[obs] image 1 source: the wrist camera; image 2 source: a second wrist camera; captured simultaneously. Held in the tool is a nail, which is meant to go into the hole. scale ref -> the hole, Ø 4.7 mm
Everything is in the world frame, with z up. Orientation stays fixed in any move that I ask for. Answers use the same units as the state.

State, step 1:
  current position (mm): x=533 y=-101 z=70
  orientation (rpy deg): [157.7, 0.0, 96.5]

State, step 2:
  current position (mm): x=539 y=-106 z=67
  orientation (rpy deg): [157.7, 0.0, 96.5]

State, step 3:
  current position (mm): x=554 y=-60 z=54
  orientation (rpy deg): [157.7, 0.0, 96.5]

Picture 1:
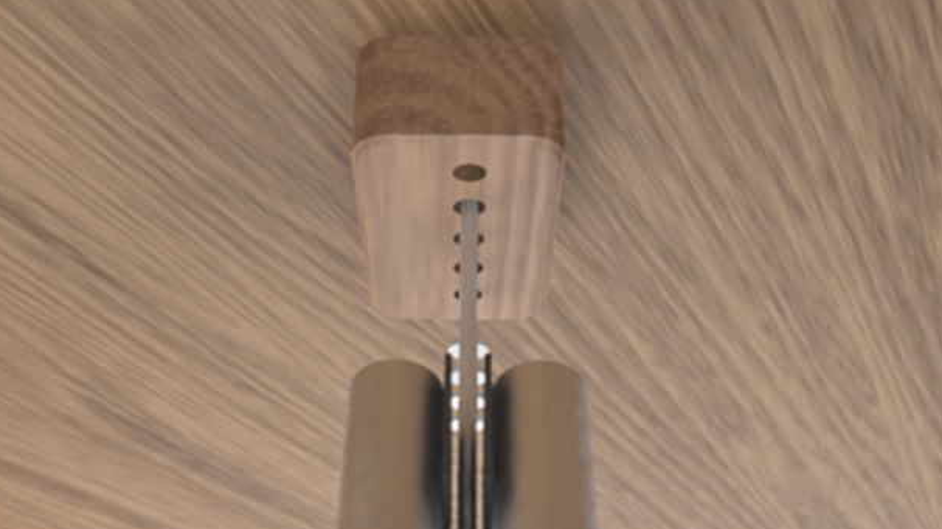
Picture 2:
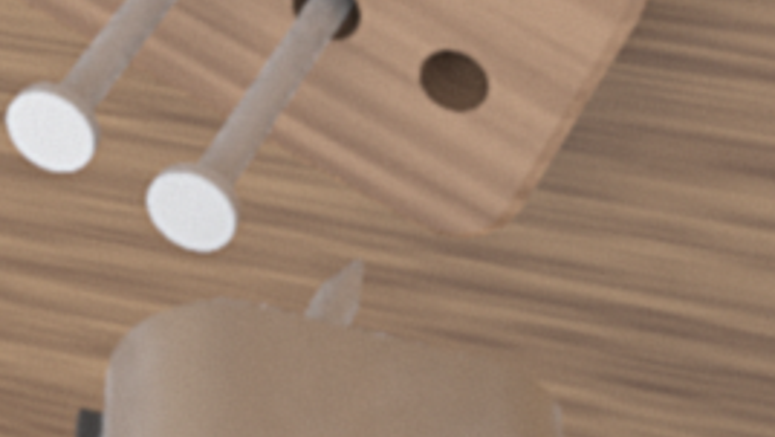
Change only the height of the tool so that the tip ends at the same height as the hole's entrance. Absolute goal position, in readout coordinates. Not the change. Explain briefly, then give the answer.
Now at x=554 y=-60 z=54
Move by x=0 y=0 z=-19
x: 554 + 0 = 554
y: -60 + 0 = -60
z: 54 - 19 = 35
Final answer: x=554 y=-60 z=35
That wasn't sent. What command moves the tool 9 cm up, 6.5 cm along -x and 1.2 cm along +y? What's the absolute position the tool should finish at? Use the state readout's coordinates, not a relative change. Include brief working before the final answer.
Now at x=554 y=-60 z=54
Move by x=-65 y=12 z=90
x: 554 - 65 = 489
y: -60 + 12 = -48
z: 54 + 90 = 144
Final answer: x=489 y=-48 z=144
